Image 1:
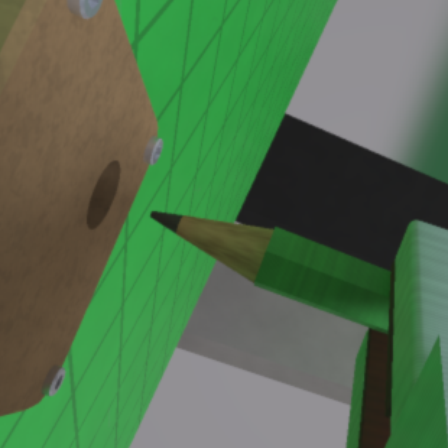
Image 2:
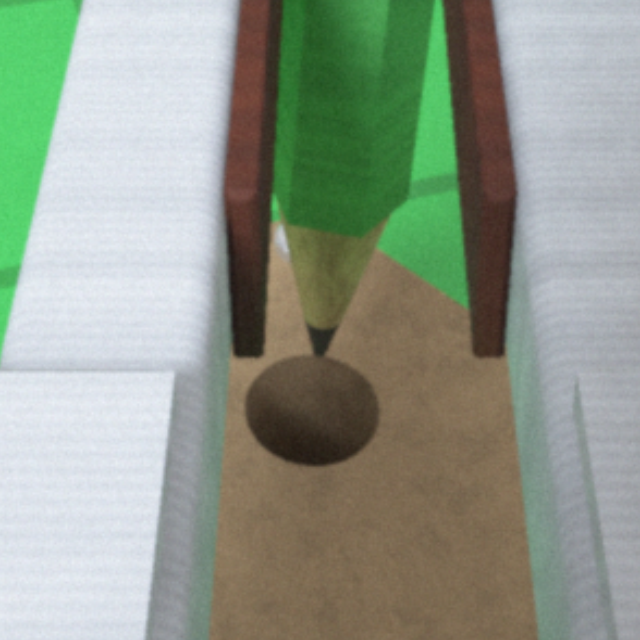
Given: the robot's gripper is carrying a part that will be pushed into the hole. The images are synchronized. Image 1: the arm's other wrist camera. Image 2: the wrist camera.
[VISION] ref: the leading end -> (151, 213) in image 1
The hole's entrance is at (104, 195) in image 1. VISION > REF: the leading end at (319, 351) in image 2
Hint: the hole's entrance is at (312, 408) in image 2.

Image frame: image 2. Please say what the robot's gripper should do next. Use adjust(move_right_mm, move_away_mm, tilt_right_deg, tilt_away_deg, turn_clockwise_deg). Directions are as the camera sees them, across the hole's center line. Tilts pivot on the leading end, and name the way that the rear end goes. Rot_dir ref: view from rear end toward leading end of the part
adjust(-0.1, 0.1, 0, 0, 0)
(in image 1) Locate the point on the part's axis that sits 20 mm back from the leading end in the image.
(275, 260)
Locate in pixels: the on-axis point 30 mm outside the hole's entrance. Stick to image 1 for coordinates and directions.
(292, 266)
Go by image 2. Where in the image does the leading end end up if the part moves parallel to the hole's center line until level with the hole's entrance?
(313, 409)
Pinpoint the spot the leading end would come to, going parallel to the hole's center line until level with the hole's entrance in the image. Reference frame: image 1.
(103, 195)
